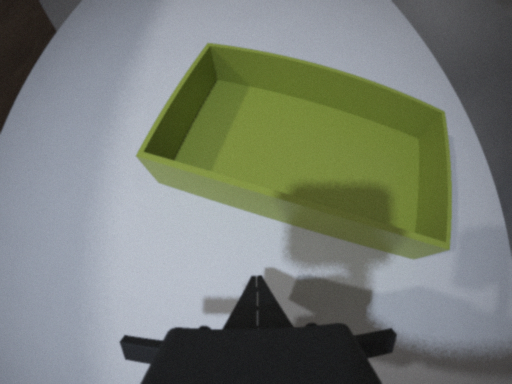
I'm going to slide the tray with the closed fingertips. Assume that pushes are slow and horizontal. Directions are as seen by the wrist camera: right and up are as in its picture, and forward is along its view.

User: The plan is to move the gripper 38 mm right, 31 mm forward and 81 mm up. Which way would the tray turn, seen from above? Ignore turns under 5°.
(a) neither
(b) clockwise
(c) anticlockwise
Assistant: a
